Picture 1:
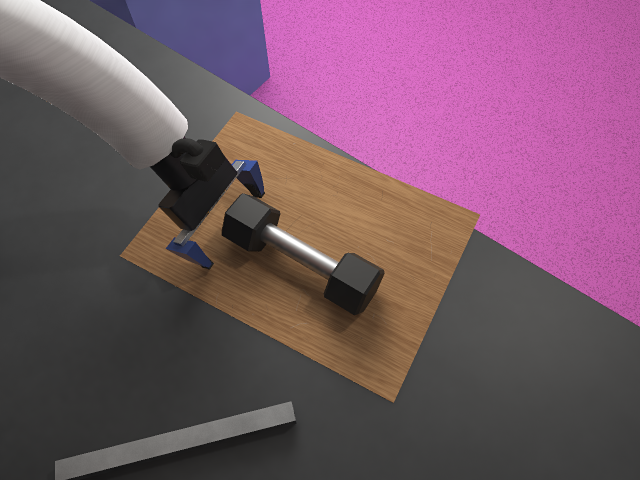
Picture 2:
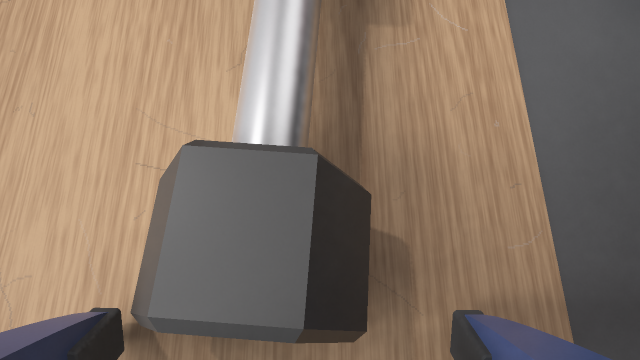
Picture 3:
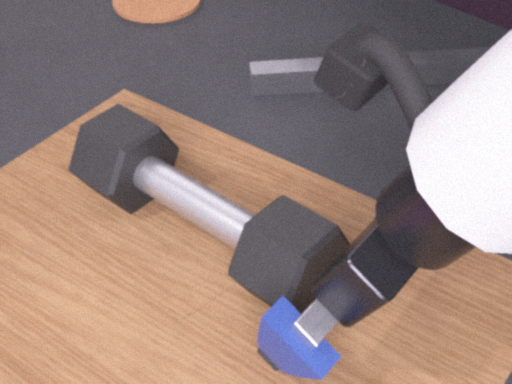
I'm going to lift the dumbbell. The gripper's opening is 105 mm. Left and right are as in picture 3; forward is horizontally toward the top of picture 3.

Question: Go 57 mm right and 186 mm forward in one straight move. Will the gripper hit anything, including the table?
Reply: Yes
